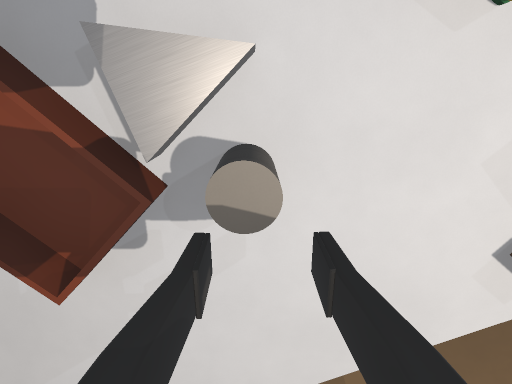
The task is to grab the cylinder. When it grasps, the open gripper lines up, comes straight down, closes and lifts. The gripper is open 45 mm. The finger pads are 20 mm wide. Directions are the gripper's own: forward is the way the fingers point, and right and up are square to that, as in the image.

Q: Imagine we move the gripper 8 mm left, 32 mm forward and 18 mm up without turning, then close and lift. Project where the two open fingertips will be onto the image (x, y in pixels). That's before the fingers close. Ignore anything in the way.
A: (203, 192) and (288, 191)

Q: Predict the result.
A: It's held firmly, and lifts cleanly.

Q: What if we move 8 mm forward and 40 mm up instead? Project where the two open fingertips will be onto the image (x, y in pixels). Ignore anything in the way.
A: (209, 161) and (313, 160)

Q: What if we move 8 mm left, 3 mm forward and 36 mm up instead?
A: (187, 173) and (295, 172)

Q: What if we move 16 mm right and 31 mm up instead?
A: (246, 186) and (355, 185)

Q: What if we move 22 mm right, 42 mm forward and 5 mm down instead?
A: (258, 224) and (334, 223)
